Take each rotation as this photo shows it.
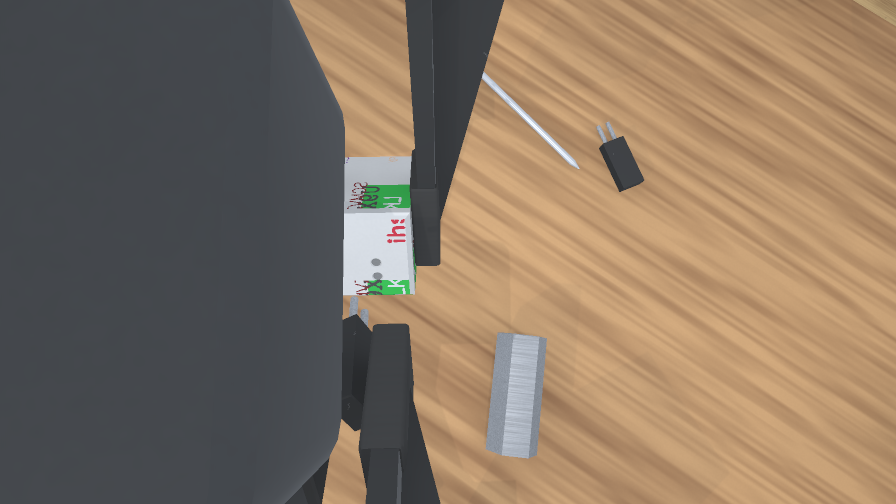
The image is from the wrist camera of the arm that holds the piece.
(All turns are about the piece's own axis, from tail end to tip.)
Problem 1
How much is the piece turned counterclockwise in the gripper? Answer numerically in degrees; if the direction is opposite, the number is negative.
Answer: 25
